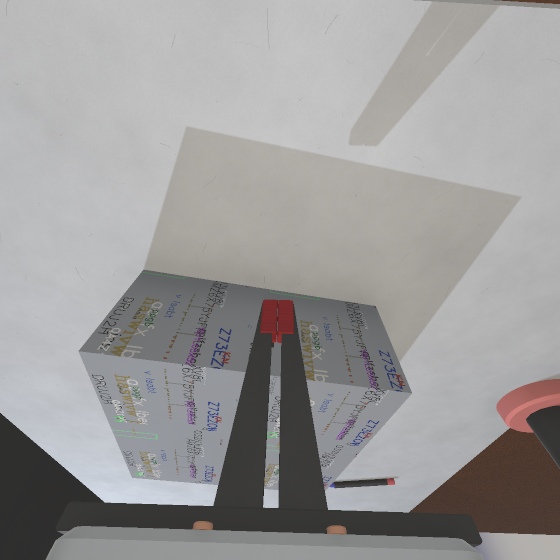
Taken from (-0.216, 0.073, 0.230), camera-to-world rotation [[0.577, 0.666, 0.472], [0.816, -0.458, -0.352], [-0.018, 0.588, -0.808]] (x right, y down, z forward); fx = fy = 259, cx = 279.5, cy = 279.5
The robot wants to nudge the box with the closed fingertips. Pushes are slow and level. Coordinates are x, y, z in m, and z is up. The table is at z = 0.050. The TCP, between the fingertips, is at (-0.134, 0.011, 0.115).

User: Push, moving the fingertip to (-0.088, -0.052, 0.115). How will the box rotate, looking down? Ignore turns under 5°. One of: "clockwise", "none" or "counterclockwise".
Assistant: none

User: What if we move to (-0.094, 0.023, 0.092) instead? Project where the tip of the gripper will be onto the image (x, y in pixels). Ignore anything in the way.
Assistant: (324, 310)

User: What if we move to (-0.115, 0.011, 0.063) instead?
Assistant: (294, 276)

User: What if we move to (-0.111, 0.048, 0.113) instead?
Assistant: (352, 300)

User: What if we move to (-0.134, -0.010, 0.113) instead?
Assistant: (250, 317)

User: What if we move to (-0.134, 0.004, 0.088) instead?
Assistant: (270, 283)

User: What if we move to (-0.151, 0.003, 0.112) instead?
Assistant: (250, 288)

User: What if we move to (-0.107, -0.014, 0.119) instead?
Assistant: (271, 350)

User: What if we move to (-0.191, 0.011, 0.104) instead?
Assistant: (215, 224)
